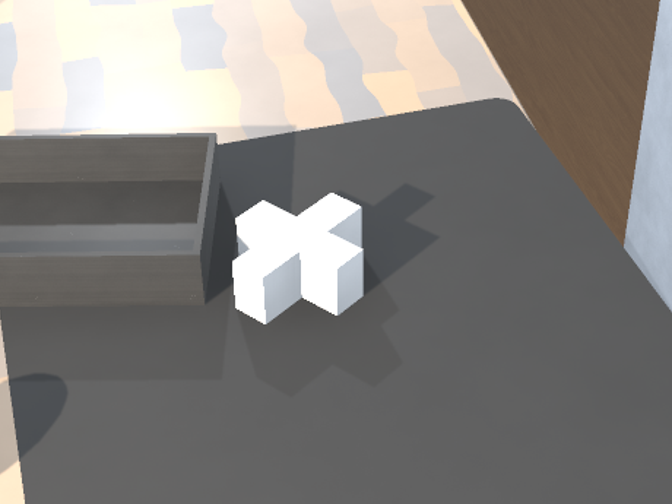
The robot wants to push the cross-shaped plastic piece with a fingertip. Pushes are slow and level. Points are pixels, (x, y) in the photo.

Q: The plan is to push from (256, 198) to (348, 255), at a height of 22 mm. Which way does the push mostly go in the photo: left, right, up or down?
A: right

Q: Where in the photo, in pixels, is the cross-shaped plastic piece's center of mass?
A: (299, 256)

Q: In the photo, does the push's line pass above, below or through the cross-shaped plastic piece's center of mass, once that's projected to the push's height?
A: Above it

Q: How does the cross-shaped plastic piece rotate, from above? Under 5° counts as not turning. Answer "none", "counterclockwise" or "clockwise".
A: clockwise
